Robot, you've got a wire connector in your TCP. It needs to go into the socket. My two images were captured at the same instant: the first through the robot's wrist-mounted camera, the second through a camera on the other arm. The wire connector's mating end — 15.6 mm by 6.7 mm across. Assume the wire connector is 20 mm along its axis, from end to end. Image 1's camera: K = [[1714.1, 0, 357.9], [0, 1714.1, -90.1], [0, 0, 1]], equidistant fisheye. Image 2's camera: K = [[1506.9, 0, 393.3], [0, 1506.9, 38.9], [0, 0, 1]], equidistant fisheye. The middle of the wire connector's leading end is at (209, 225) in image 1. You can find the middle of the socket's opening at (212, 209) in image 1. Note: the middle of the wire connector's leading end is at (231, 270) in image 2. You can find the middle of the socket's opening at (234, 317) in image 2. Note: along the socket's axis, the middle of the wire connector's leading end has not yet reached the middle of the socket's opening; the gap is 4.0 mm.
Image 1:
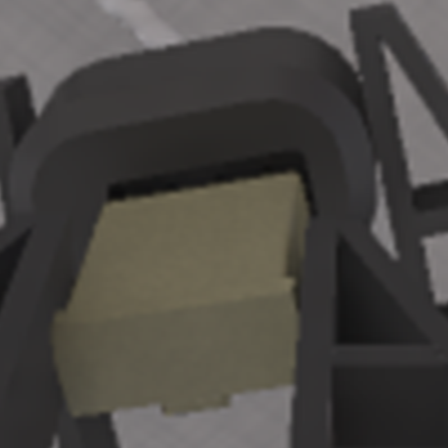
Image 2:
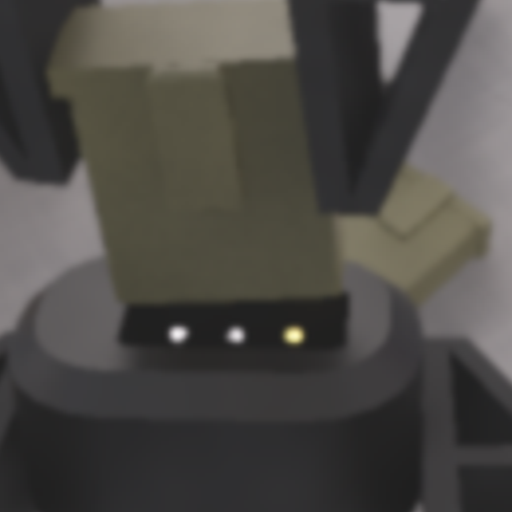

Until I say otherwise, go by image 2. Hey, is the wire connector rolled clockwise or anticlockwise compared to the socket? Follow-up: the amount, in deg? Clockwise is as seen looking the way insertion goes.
0°

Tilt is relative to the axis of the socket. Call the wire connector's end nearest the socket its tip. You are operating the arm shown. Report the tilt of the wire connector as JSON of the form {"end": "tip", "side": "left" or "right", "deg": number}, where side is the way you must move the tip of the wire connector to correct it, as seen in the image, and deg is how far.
{"end": "tip", "side": "left", "deg": 4}

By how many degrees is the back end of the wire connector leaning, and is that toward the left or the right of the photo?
4°, toward the left.

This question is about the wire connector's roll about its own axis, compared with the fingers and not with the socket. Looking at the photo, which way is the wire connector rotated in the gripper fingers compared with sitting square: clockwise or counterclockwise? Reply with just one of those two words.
counterclockwise

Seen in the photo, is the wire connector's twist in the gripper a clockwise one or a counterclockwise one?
It's a counterclockwise twist.

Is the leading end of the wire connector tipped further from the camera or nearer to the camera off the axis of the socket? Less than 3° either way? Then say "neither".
Further

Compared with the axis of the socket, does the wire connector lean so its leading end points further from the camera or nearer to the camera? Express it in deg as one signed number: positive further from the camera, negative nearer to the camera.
+7
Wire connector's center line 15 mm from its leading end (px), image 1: (186, 322)
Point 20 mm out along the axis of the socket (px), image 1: (192, 301)
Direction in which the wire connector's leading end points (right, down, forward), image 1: [0.03, -0.28, 0.96]
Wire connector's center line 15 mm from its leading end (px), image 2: (202, 92)
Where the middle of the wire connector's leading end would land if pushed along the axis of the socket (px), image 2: (234, 317)
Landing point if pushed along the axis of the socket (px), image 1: (212, 209)
